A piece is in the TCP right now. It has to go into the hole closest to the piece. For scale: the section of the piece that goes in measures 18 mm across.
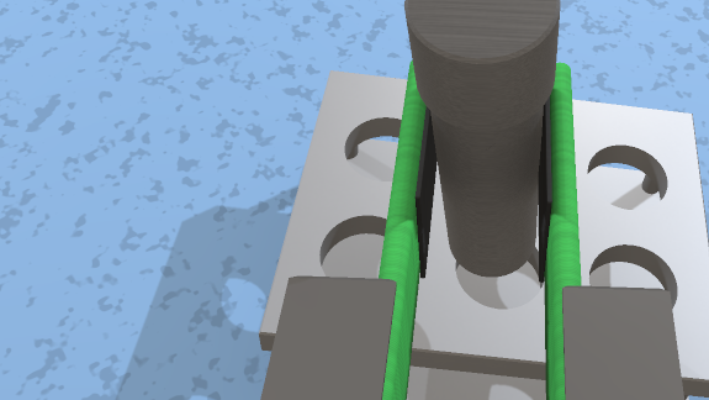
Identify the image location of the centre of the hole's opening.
(500, 268)
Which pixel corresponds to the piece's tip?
(492, 235)
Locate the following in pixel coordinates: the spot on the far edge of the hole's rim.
(507, 231)
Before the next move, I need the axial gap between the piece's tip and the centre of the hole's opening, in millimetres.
18 mm
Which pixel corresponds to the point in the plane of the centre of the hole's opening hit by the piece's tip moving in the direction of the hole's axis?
(483, 280)
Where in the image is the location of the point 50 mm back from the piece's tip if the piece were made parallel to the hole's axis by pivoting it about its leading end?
(524, 64)
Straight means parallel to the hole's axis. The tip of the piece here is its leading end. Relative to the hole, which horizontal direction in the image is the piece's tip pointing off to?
Right
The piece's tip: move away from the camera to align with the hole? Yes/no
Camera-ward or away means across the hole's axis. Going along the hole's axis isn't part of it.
yes
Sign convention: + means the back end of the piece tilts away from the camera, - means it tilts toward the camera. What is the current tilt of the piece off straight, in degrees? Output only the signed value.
-9
